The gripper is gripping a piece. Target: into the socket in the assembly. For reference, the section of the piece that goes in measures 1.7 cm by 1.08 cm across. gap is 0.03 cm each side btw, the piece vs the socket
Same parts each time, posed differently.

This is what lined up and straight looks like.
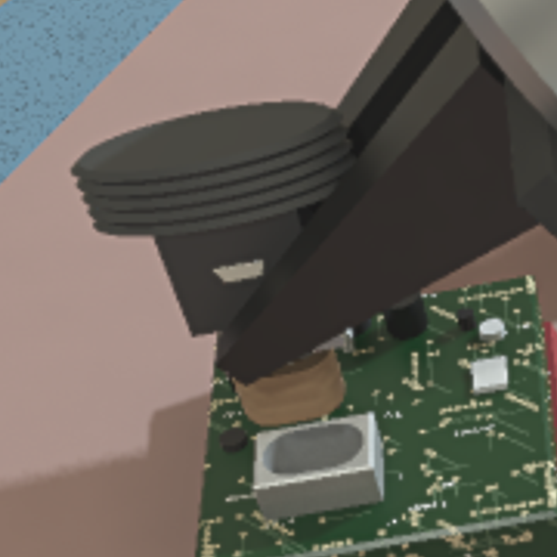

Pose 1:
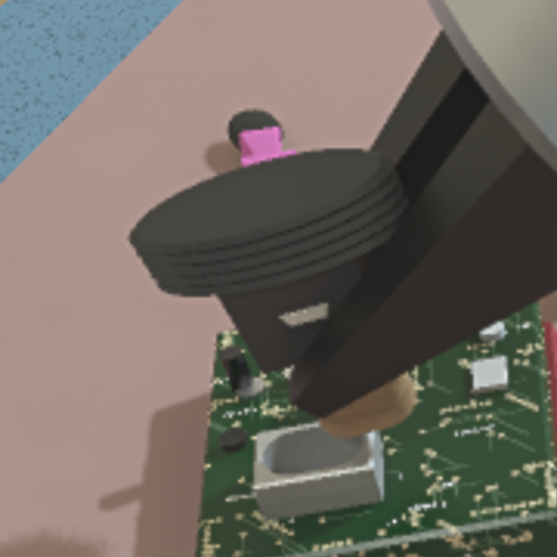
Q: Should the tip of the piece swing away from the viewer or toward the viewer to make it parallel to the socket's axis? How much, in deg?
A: 9.0 deg toward
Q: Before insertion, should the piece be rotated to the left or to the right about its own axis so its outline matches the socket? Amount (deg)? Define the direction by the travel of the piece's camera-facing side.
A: 0.2 deg left
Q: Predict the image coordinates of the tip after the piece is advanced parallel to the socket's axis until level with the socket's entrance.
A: (374, 427)

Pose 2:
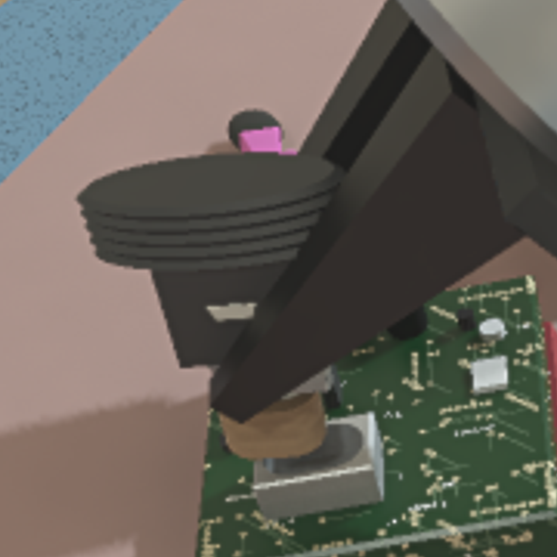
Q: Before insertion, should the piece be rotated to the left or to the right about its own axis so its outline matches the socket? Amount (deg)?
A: 4.8 deg right
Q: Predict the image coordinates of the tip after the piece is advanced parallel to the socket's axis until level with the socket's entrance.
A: (282, 450)

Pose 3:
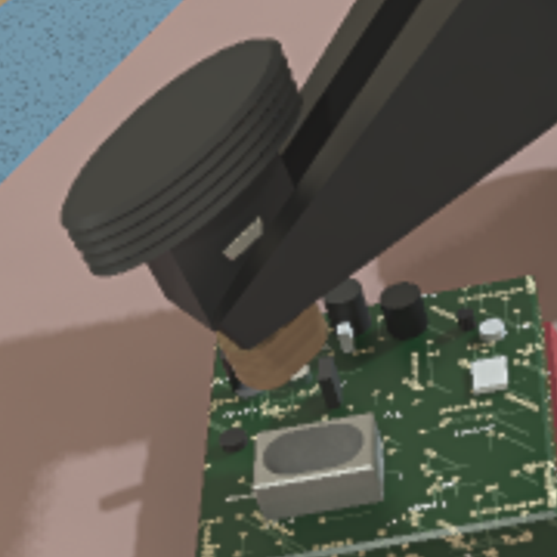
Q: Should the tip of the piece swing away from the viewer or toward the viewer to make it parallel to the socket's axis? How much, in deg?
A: 12.1 deg toward
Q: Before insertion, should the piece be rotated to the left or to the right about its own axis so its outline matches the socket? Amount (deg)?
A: 41.1 deg left
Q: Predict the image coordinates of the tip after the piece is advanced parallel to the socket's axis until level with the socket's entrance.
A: (314, 441)

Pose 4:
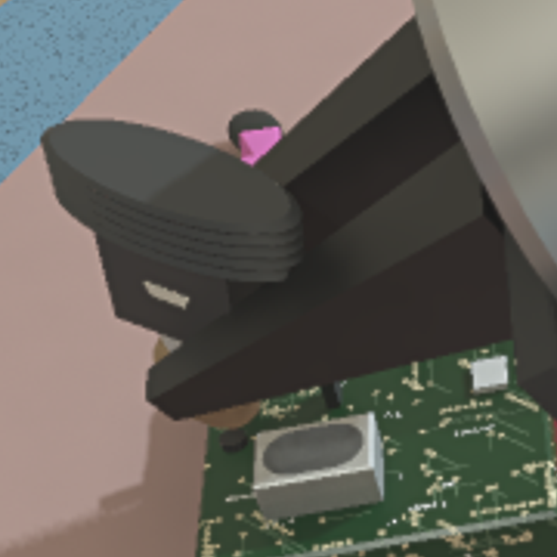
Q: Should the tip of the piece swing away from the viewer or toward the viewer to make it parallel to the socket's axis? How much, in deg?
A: 14.6 deg toward
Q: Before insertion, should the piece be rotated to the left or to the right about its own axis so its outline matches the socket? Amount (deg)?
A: 28.2 deg right
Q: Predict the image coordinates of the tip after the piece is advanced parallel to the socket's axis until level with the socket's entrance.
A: (237, 462)
